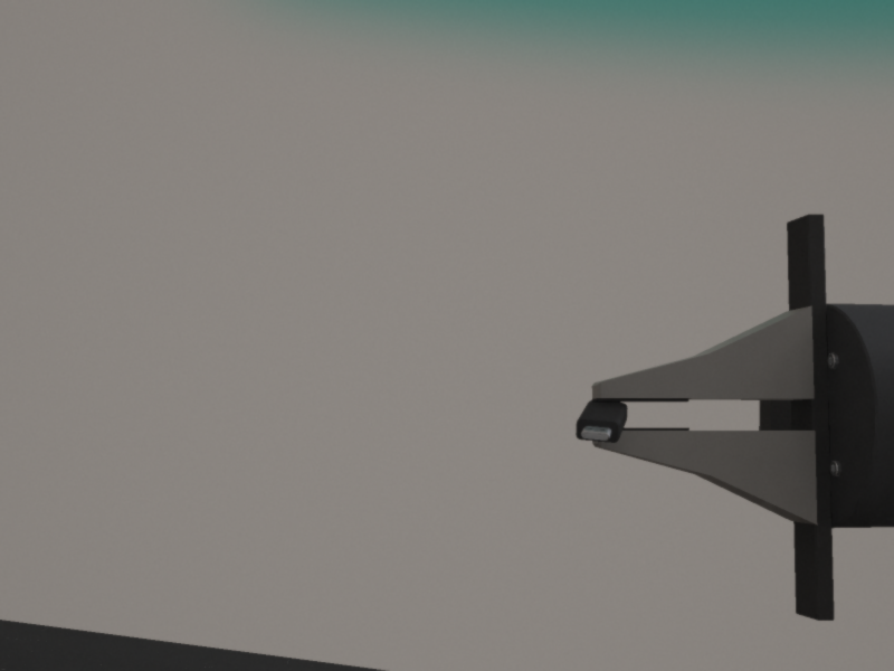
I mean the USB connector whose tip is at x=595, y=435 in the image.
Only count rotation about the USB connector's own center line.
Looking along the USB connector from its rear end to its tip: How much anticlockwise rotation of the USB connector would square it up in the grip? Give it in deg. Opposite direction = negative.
-5.2
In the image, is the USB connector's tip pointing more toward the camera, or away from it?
Toward
